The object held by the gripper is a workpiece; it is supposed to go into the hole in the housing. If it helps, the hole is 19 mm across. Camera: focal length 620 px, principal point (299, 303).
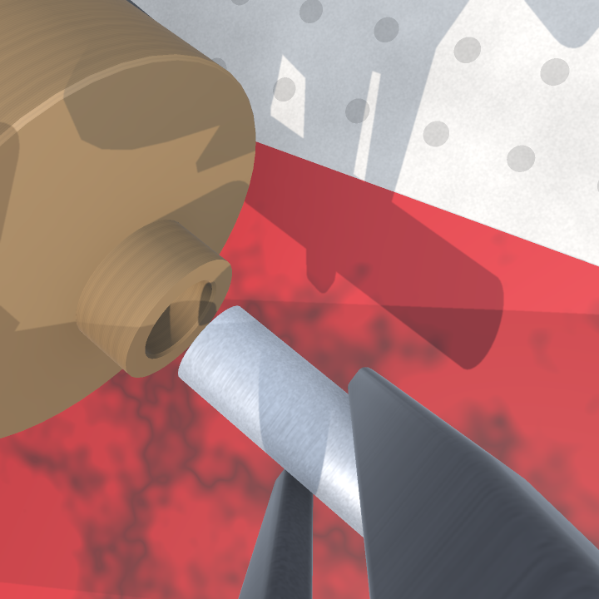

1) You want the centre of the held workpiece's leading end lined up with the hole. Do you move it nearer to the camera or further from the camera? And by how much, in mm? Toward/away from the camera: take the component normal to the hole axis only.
nearer, 1 mm
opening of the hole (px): (182, 319)
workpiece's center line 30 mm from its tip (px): (326, 439)
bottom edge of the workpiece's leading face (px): (180, 378)
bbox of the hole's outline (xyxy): [147, 282, 214, 356]
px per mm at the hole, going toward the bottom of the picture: 5.0
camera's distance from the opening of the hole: 12.8 cm
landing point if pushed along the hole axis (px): (184, 319)
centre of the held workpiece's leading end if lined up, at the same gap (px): (209, 342)
